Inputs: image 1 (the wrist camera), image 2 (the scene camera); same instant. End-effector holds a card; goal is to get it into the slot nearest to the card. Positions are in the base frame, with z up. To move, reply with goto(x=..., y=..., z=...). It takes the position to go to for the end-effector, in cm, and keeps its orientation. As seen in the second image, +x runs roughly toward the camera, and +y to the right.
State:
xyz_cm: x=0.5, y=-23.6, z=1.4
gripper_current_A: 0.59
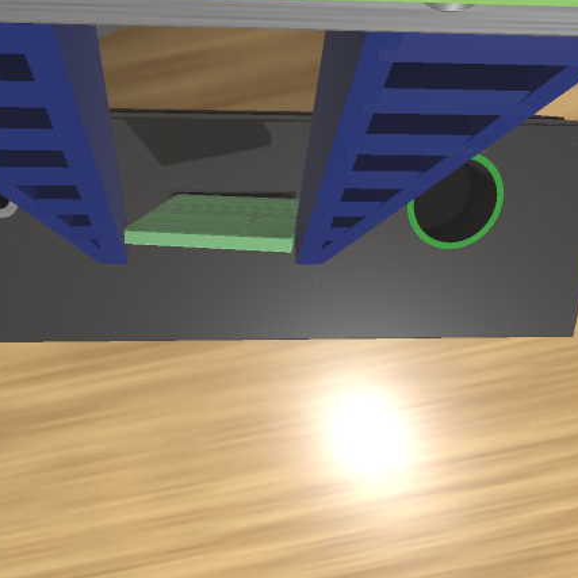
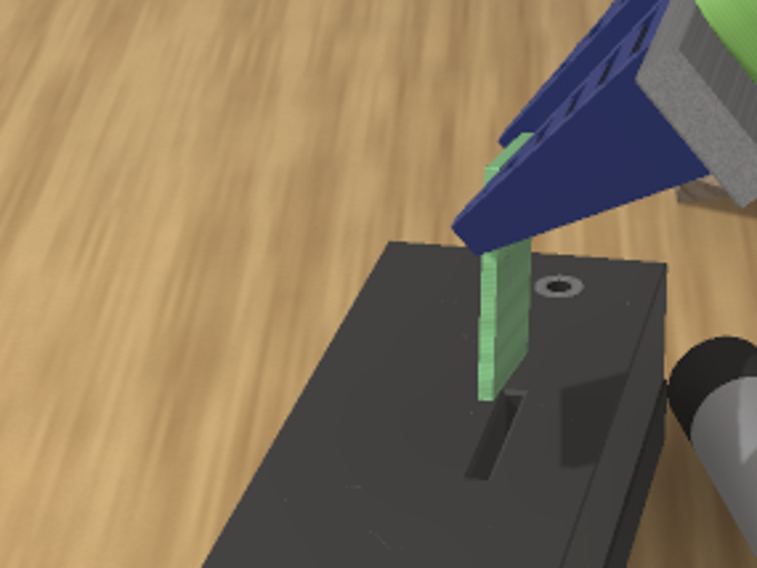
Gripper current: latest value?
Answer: 0.59 A
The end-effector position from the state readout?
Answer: x=0.5, y=-23.6, z=1.4
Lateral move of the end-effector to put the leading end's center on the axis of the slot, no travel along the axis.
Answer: goto(x=0.4, y=-23.7, z=1.4)
